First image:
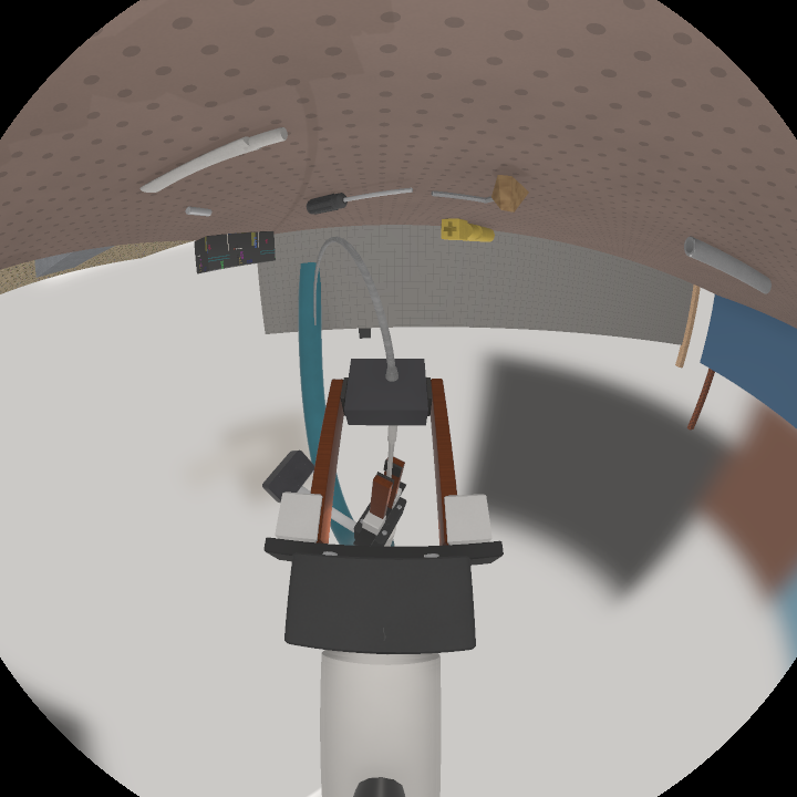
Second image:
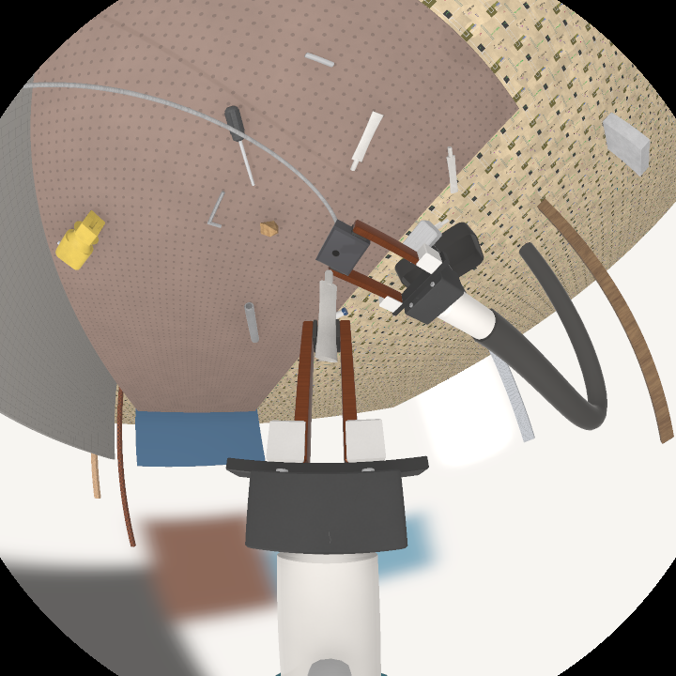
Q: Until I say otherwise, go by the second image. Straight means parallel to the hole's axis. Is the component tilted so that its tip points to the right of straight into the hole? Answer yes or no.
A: no
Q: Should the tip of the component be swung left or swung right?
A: It should be swung right.
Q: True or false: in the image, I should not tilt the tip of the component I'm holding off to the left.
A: True
